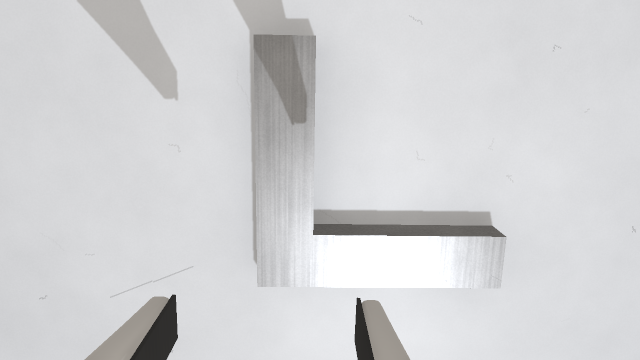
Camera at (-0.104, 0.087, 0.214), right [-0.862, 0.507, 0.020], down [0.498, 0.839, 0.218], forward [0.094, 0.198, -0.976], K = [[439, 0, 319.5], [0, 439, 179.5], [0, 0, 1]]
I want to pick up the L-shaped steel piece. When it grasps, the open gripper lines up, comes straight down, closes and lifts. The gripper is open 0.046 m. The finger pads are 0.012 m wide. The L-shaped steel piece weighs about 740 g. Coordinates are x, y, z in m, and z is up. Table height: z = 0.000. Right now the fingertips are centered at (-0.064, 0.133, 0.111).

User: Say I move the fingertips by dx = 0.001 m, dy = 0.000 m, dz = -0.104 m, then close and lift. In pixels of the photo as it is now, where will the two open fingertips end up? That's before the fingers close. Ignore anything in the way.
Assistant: (239, 206) and (333, 208)

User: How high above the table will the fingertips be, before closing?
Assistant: 0.007 m

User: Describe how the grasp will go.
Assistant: It's held firmly, and lifts cleanly.
